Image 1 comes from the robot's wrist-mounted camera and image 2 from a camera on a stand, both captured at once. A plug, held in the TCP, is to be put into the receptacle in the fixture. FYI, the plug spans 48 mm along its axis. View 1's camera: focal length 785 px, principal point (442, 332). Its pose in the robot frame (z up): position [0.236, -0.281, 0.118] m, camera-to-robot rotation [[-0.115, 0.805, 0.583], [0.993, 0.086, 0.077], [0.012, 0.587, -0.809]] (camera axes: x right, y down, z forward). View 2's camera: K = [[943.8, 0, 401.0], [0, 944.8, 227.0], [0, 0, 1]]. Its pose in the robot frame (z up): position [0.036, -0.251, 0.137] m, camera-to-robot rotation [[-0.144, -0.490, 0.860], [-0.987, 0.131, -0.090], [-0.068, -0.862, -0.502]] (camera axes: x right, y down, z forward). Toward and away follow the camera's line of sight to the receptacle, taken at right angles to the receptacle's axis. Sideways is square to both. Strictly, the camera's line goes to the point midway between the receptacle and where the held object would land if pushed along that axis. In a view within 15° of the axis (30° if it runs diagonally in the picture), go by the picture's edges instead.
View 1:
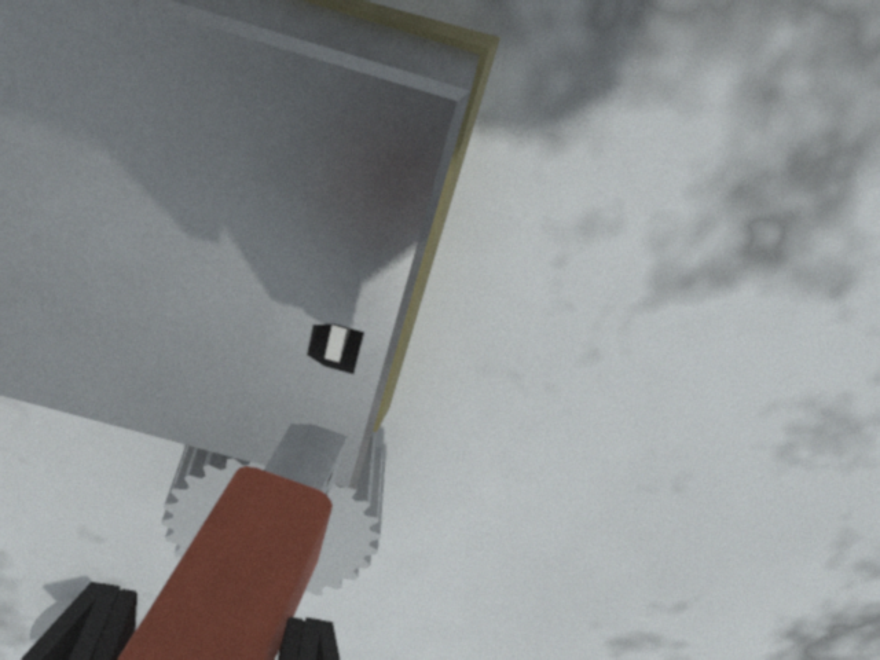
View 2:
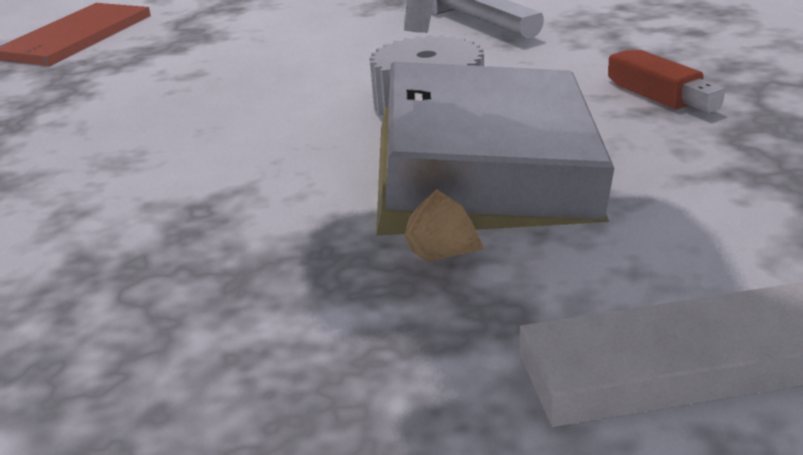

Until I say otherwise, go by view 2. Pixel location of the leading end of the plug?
(415, 28)

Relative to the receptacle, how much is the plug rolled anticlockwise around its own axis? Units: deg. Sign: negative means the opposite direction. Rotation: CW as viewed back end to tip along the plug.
0

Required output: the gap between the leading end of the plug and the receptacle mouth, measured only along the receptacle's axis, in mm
21 mm

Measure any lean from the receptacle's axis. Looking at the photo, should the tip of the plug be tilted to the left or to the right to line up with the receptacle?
To the right.

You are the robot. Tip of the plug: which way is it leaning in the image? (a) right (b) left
b

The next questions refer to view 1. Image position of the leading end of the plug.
(315, 447)

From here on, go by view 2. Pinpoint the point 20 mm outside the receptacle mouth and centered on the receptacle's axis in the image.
(422, 33)

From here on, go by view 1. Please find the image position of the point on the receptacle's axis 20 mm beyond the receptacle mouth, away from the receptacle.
(300, 436)

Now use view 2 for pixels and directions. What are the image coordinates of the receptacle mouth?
(418, 95)

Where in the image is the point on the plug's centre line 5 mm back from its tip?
(418, 12)

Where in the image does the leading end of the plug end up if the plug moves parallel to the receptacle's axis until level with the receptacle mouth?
(411, 94)

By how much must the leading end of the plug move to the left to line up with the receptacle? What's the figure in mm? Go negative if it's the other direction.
-2

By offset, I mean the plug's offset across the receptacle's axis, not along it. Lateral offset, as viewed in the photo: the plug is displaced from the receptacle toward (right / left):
Left

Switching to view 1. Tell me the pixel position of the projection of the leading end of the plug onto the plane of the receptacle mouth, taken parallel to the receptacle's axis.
(348, 351)

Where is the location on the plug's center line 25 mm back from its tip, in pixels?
(231, 607)

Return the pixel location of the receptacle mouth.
(334, 346)
